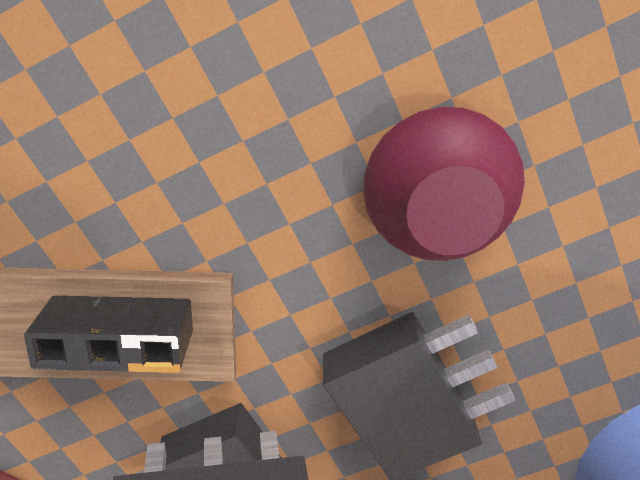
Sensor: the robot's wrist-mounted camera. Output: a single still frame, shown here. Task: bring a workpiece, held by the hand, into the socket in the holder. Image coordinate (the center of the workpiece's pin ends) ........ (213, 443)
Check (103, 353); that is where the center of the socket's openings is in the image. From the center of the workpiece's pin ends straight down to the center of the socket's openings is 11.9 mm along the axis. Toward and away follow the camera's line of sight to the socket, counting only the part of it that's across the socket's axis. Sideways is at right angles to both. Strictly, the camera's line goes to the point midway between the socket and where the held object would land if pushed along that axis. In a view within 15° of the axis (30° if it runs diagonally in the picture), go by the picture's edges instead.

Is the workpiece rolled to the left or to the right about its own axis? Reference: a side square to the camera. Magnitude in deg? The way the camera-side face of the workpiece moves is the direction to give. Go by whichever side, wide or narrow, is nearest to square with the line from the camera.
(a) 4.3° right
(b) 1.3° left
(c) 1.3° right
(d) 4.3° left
d
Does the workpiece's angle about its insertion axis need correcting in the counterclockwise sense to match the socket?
No.
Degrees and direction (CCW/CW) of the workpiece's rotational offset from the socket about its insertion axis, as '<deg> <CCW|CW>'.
1.5 CCW
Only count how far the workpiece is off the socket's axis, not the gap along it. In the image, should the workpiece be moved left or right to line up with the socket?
Left
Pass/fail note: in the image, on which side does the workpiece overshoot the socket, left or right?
Right
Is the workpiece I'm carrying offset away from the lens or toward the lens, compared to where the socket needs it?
It's offset away from the lens.
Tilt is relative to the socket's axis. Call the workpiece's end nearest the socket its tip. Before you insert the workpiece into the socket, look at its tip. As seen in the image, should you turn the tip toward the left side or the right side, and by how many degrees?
The right side, 8.1 degrees
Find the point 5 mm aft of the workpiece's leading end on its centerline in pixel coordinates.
(213, 460)
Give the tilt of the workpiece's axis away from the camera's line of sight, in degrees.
43.6°
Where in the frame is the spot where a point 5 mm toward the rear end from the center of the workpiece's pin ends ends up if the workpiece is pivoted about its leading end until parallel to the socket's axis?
(209, 460)
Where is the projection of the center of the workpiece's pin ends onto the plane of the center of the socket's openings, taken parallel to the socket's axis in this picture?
(220, 407)
